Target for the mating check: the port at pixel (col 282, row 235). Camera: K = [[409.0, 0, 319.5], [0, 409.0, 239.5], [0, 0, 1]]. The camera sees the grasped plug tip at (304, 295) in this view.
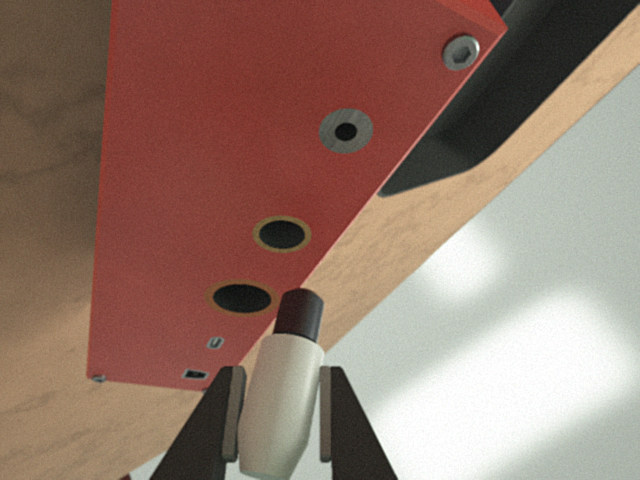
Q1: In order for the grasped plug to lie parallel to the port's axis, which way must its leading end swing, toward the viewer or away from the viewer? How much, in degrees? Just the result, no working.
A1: Away, 1°
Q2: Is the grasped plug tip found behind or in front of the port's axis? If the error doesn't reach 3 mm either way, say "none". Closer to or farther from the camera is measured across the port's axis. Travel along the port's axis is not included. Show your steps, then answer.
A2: Leading end at (304, 295), port at (282, 235)
Gap along the axis ≈ 10.8 mm
Pushed straight in, it lands at (304, 260)
Its miss has a component of 25.0 px away from the viewer
Scale that way ≈ 2.39 px/mm
Offset = 25.0 / 2.39 = 10.5 mm
=> Behind
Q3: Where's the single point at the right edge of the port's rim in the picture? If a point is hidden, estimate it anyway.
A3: (305, 235)
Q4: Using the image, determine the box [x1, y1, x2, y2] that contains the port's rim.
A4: [258, 219, 305, 249]
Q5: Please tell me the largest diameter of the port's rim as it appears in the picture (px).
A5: 46 px
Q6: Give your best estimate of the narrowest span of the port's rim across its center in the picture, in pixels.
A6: 29 px
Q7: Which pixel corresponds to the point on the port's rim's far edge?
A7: (282, 249)
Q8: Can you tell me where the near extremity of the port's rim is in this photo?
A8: (281, 219)
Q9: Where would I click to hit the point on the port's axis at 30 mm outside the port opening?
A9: (277, 352)
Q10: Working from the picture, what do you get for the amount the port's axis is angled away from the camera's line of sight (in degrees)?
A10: 51°
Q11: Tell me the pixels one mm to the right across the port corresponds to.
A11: 4.1
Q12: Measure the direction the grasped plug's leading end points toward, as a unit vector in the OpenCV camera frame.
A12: [0.17, -0.77, 0.61]
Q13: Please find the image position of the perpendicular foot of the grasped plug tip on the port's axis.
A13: (280, 272)
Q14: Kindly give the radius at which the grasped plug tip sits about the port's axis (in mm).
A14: 11.9 mm
